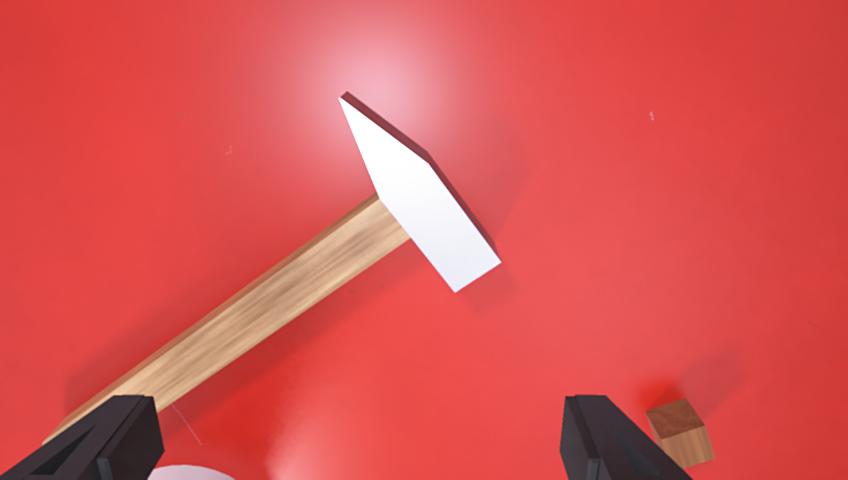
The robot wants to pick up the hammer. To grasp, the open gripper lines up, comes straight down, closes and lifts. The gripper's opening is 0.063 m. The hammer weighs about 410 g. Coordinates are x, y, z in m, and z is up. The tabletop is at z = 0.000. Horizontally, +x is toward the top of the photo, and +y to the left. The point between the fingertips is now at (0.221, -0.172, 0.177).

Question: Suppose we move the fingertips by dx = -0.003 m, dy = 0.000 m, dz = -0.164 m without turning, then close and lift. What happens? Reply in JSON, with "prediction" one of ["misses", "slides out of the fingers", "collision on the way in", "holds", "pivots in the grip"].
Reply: {"prediction": "holds"}

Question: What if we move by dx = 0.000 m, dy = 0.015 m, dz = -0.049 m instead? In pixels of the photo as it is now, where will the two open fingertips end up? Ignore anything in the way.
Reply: (187, 286) and (451, 285)

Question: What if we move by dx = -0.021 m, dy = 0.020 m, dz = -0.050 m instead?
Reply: (180, 360) and (428, 360)

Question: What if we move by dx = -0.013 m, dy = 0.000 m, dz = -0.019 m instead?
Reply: (214, 413) and (533, 413)

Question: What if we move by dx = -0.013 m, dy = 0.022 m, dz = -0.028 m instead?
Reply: (124, 386) and (422, 385)

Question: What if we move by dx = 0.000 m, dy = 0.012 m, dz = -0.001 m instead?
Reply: (88, 417) and (484, 417)
